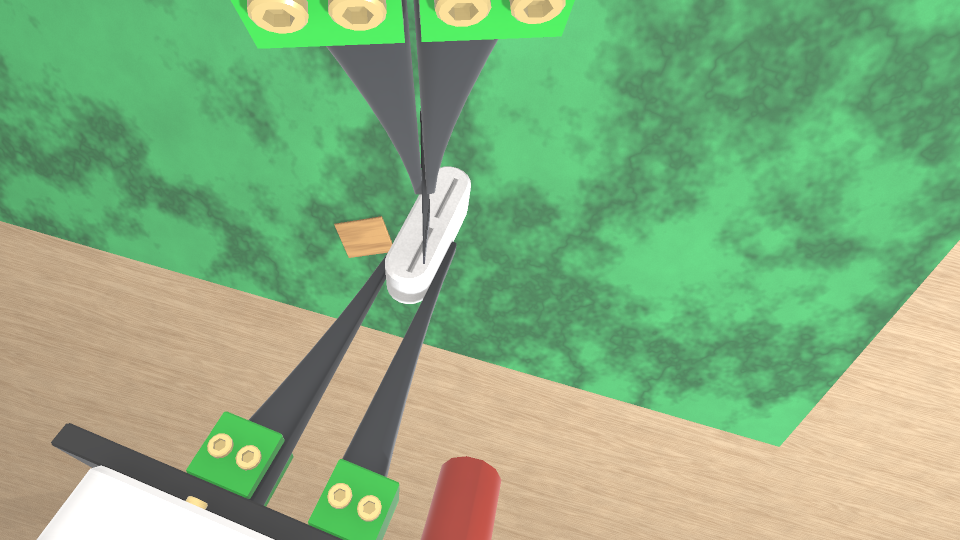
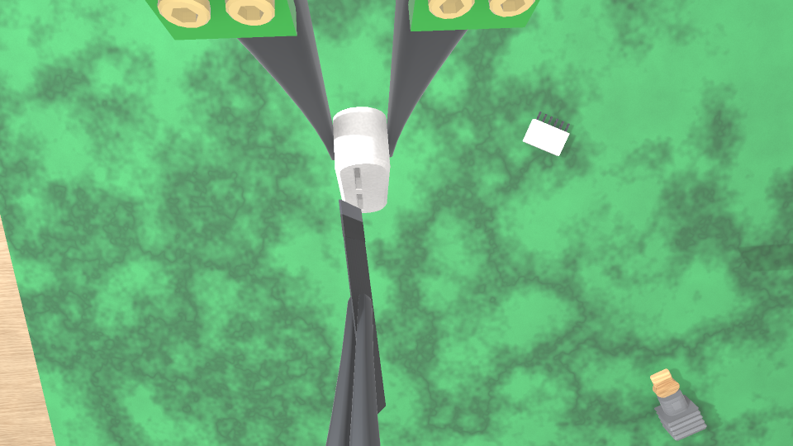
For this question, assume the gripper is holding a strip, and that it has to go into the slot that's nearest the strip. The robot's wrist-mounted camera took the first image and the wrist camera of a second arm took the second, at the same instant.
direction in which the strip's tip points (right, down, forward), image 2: [-0.14, -0.98, 0.16]
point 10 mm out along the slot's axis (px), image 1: (420, 232)
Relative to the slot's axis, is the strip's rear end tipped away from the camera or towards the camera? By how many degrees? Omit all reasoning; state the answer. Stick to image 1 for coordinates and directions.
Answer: away, 6 degrees
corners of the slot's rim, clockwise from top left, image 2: (353, 168), (359, 168), (361, 189), (356, 189)
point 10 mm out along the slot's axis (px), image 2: (359, 212)
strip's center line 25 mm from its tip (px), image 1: (425, 185)
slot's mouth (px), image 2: (357, 179)
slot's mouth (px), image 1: (420, 248)
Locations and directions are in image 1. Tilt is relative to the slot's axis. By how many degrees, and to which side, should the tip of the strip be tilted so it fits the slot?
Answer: 2° to the left
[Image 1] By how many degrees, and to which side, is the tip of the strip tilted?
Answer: 2° to the right
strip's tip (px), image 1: (426, 241)
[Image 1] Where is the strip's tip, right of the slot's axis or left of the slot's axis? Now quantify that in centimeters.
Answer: right, 0.18 cm
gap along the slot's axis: 0.78 cm
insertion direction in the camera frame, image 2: [-0.08, -0.97, 0.25]
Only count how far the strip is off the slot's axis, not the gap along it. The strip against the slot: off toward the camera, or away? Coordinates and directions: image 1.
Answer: toward the camera
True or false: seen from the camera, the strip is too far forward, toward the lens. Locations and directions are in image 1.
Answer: True
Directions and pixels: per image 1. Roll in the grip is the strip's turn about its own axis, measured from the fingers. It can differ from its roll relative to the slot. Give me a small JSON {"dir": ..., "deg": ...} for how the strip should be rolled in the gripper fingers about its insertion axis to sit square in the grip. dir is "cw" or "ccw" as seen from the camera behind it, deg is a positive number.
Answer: {"dir": "ccw", "deg": 9}
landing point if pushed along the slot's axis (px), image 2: (349, 178)
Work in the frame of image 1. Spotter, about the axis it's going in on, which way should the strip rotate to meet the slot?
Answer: Clockwise
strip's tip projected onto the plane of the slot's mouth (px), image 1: (426, 254)
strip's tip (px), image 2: (350, 204)
